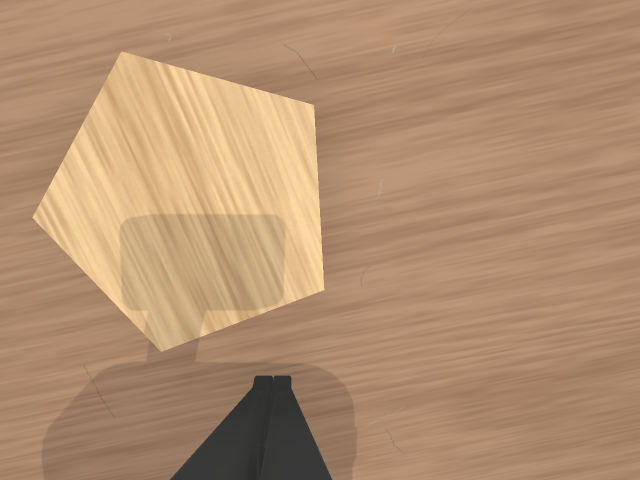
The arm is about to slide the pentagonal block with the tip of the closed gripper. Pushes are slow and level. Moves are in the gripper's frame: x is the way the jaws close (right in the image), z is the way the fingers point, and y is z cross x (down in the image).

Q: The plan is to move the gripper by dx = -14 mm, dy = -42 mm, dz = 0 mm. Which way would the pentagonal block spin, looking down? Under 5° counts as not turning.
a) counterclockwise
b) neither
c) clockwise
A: b

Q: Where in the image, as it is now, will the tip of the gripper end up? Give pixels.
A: [225, 262]

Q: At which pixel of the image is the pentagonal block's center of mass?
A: [199, 205]

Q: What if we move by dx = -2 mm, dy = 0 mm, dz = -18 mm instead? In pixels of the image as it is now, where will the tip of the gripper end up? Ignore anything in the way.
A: [259, 426]
